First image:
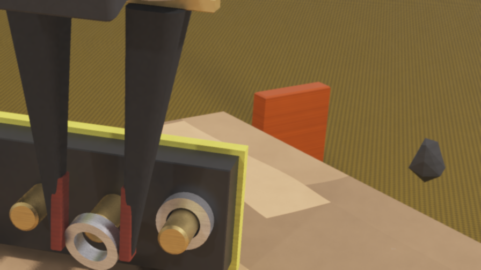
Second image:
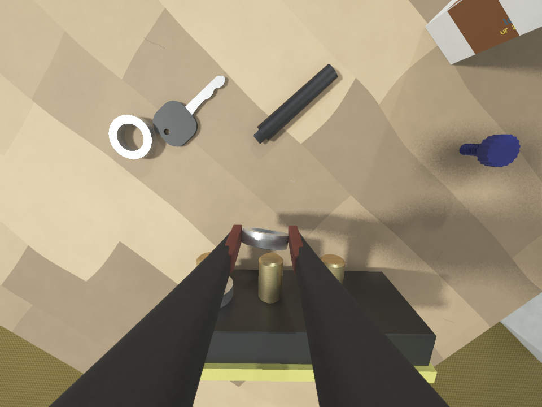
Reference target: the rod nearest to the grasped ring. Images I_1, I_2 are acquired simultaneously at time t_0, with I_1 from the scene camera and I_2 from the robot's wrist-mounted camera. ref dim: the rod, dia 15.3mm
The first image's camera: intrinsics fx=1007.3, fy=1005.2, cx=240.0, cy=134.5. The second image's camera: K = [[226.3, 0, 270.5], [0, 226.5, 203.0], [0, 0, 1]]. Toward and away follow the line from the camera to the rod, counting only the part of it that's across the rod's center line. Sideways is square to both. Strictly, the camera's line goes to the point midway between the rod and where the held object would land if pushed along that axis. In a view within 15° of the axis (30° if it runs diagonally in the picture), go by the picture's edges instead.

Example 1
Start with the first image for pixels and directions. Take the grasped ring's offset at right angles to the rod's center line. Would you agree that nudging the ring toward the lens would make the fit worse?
Yes

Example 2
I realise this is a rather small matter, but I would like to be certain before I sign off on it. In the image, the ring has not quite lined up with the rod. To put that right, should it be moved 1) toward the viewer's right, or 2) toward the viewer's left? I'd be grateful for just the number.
2

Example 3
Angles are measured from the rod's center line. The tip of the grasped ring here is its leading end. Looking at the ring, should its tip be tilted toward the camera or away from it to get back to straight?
away

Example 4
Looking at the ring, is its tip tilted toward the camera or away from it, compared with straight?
toward

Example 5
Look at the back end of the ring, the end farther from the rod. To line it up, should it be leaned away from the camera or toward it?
Toward it
